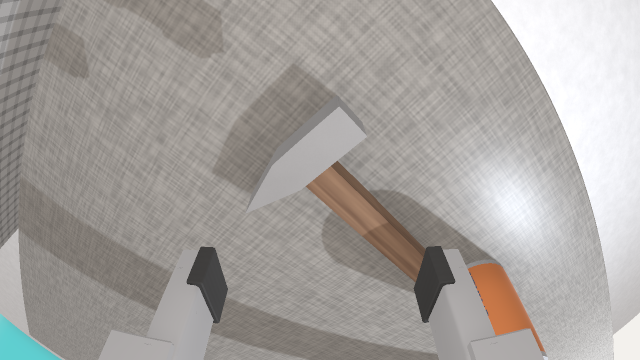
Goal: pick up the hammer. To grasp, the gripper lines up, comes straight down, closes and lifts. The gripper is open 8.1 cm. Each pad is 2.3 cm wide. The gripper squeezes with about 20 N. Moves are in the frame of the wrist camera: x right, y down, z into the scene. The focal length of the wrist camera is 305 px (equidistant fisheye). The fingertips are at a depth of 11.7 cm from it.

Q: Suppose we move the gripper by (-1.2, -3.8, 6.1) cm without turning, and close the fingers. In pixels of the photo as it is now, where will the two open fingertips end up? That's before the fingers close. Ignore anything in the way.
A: (232, 178) and (368, 177)

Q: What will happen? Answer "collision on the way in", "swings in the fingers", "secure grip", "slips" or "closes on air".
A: closes on air

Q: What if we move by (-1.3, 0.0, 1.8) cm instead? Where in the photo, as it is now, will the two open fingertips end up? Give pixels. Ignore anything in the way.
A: (208, 257) and (380, 259)

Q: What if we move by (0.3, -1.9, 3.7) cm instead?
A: (249, 213) and (405, 213)

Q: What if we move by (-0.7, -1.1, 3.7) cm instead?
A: (229, 229) and (384, 230)

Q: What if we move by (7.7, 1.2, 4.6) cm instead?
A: (385, 268) and (507, 257)
